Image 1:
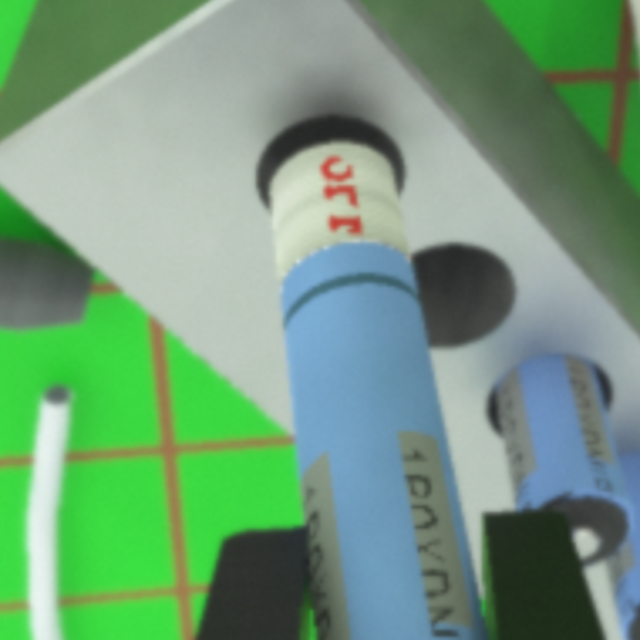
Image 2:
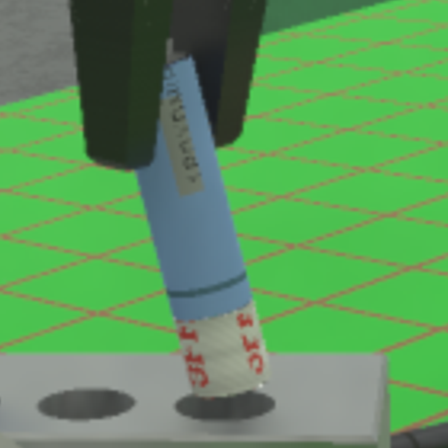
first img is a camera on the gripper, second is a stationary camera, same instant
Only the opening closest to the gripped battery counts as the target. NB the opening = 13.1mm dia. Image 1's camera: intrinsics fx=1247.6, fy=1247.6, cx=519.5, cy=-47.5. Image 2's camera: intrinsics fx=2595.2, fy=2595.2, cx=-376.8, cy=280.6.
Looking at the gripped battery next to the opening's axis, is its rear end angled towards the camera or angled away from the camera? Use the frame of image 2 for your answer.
away
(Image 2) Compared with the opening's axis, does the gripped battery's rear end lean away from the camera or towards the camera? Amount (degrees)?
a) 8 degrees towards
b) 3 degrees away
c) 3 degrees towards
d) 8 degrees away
b
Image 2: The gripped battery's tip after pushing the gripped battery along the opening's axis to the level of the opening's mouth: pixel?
(233, 407)
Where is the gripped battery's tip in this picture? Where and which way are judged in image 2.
(232, 385)
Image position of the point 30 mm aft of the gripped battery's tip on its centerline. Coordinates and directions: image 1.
(382, 514)
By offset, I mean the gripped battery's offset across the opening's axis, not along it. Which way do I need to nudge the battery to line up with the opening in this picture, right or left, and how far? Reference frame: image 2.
Left, 1.1 mm
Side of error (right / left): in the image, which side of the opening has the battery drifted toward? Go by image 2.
Right
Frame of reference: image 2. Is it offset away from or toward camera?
Toward
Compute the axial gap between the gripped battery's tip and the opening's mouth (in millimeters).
3.0 mm
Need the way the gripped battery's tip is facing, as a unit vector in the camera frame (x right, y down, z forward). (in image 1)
[-0.23, -0.60, 0.77]
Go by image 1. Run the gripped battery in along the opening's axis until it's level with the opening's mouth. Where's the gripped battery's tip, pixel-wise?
(331, 162)
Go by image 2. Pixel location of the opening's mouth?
(224, 404)
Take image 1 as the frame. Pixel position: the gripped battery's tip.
(331, 183)
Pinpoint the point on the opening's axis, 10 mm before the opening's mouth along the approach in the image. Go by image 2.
(221, 332)
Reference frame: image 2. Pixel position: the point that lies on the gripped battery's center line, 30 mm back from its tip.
(176, 167)
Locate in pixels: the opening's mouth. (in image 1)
(331, 176)
